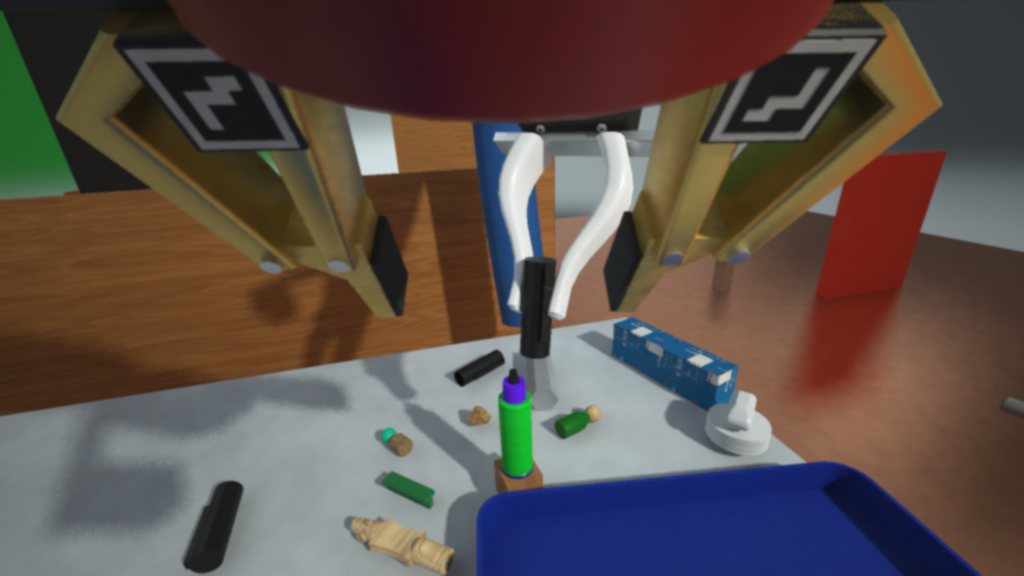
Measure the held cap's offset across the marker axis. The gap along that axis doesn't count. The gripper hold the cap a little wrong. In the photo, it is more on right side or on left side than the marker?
Right side

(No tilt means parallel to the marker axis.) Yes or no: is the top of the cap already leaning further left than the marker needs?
no

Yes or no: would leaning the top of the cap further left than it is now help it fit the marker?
yes

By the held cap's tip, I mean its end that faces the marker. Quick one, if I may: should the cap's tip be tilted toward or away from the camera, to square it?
Away

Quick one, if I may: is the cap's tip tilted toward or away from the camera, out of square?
Toward

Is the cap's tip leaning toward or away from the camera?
It's leaning toward the camera.

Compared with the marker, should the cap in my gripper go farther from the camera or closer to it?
It should go farther from the camera.

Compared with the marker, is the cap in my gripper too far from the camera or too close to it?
It's too close to the camera.
